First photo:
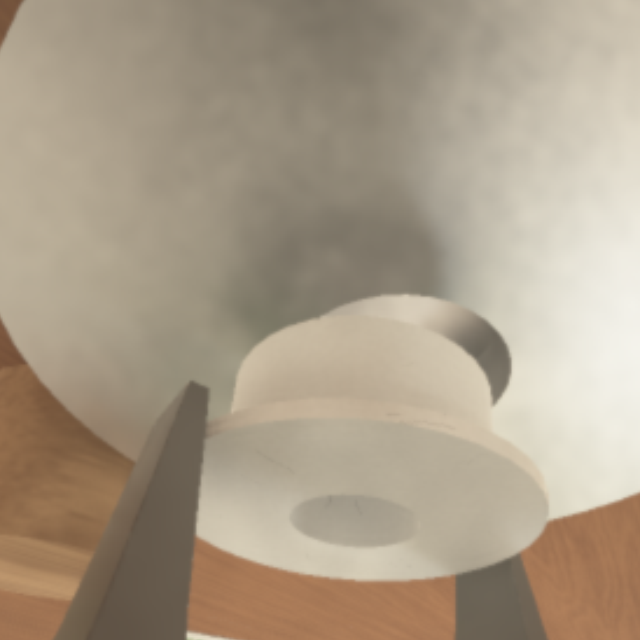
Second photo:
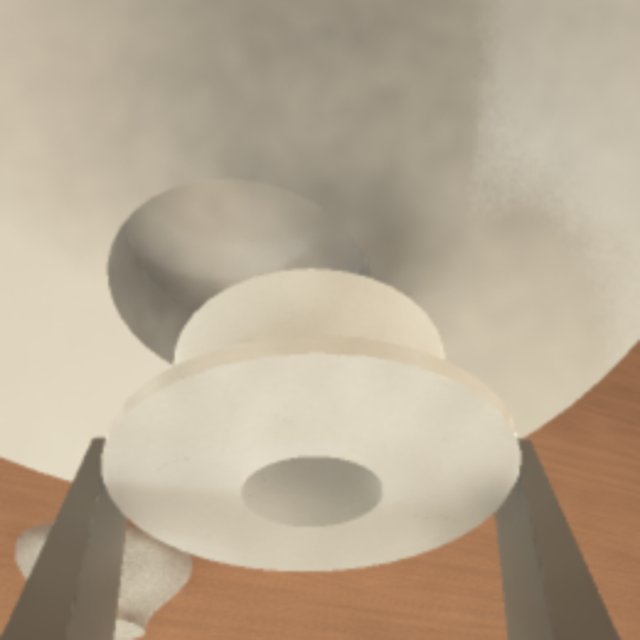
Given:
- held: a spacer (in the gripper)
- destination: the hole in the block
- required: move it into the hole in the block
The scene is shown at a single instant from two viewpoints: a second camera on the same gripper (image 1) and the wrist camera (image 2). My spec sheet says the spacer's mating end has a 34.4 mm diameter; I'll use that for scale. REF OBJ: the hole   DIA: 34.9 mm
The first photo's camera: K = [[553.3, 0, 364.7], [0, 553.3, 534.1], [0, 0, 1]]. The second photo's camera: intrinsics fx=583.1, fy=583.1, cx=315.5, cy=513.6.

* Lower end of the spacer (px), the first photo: (363, 408)
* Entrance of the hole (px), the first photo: (397, 381)
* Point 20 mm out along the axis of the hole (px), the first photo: (397, 494)
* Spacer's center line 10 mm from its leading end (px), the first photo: (358, 472)
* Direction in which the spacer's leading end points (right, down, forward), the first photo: [0.06, -0.92, 0.38]
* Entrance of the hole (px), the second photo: (243, 303)
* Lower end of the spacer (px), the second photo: (309, 379)
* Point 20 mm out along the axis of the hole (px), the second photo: (234, 427)
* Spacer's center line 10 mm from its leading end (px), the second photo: (311, 443)
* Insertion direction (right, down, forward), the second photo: [0.00, -0.90, 0.44]
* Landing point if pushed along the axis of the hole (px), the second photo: (310, 318)
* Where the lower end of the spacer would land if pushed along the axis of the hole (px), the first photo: (365, 346)

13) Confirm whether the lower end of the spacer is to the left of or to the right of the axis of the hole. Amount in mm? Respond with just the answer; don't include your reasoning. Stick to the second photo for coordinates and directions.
9.1 mm right

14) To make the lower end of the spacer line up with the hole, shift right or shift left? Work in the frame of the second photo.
Left

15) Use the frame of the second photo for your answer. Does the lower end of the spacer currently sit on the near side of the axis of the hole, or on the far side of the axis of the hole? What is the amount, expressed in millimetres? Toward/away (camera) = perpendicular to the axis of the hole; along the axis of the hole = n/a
1.9 mm to the far side

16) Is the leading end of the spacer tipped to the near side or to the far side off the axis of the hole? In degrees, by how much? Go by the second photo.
2° to the far side
